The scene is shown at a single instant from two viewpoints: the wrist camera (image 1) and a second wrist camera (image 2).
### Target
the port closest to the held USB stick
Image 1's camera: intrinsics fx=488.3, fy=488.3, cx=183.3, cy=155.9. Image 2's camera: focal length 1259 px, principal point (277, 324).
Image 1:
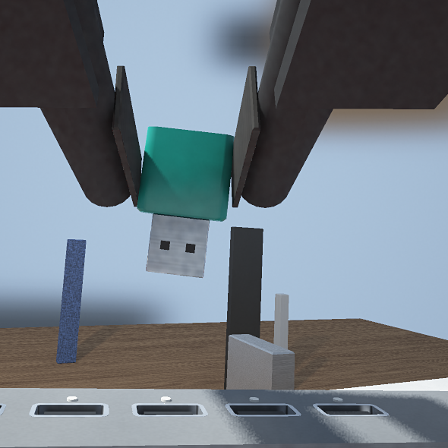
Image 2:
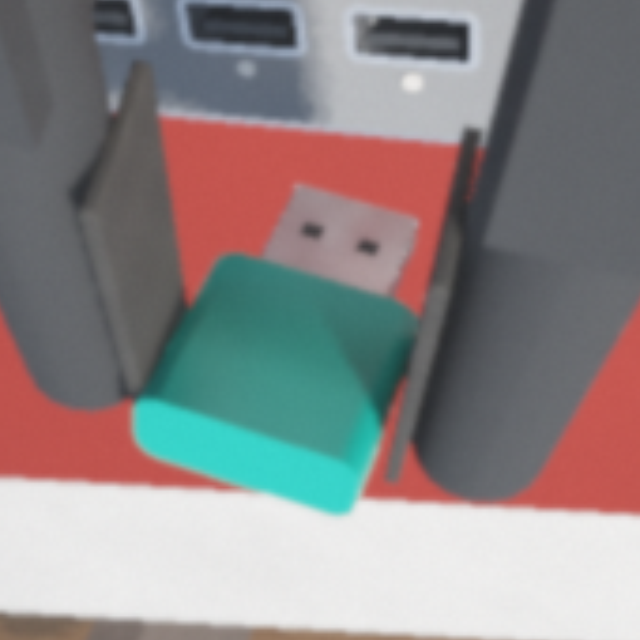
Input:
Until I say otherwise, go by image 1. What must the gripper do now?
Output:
Swing the held USB stick's tail end 3.4° left, pivoting on its tip. Twist it 9.9° counterclockwise, as seen from its tail end. Move the held USB stick 0.5 mm right and 2.9 mm toward the camera. Then guide it straight in.
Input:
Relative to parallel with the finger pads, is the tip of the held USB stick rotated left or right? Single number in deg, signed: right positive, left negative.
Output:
-6.3
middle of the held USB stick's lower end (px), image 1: (174, 273)
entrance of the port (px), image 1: (169, 410)
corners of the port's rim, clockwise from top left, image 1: (135, 405), (198, 405), (203, 414), (137, 415)
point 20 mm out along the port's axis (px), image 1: (175, 304)
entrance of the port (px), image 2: (411, 38)
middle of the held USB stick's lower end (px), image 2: (355, 216)
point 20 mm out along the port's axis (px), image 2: (367, 154)
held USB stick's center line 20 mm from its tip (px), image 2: (285, 368)
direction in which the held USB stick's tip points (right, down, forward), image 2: [0.33, -0.69, 0.64]
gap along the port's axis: 25.7 mm
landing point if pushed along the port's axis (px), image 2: (412, 61)
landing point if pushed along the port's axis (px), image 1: (166, 404)
